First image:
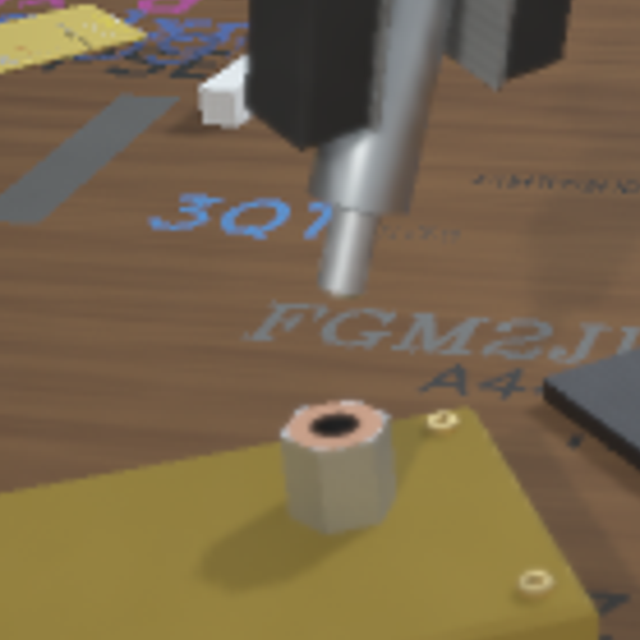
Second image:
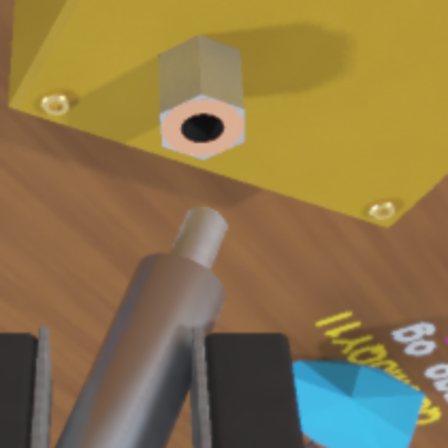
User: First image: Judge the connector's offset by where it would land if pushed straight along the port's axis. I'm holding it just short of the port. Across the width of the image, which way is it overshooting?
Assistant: To the right.
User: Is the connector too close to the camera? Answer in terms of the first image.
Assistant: Yes.
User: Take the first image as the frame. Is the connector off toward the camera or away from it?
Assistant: toward
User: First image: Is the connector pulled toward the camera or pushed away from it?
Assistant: pulled
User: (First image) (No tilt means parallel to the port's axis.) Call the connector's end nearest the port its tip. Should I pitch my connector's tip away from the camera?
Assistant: Yes.
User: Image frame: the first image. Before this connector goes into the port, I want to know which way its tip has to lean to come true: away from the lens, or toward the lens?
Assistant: Away from the lens
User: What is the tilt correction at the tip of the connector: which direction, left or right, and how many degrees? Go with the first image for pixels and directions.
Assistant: Right, 17°
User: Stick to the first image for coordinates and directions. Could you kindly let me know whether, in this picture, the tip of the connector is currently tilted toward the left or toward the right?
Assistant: The tip is tilted toward the left.
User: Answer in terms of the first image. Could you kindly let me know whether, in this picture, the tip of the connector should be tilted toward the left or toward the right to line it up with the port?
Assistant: The tip should be tilted toward the right.
